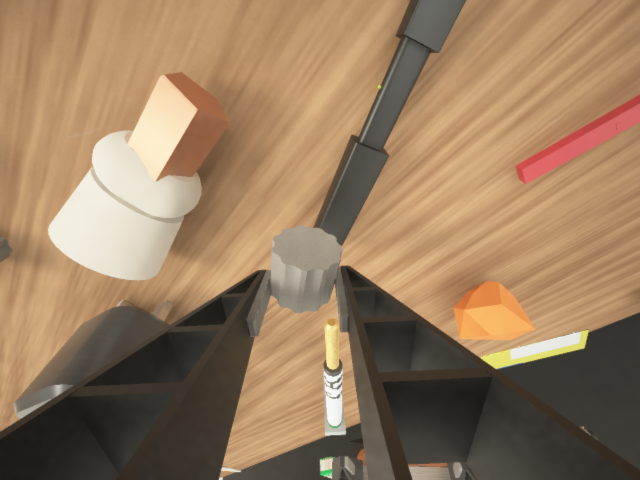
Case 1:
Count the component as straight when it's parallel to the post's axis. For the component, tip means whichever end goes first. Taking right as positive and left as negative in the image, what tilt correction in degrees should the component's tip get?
11°

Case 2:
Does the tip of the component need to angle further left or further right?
Further right

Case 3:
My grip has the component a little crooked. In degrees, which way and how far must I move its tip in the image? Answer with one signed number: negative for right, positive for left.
-11°

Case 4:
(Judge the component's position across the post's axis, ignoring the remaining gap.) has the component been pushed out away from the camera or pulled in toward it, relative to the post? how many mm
pulled in toward the camera, 4.0 mm

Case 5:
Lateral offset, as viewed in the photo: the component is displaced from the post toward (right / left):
Left

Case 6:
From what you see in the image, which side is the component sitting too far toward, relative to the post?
The left

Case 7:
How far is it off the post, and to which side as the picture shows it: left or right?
9.7 mm to the left
